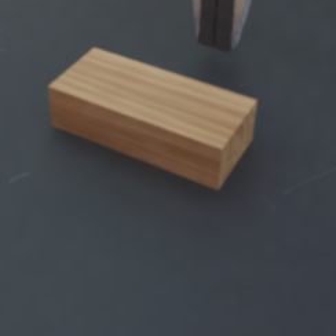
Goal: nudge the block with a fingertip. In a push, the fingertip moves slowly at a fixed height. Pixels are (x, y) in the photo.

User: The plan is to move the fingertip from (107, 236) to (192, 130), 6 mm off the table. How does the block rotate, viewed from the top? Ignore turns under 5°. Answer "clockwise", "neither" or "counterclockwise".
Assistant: counterclockwise
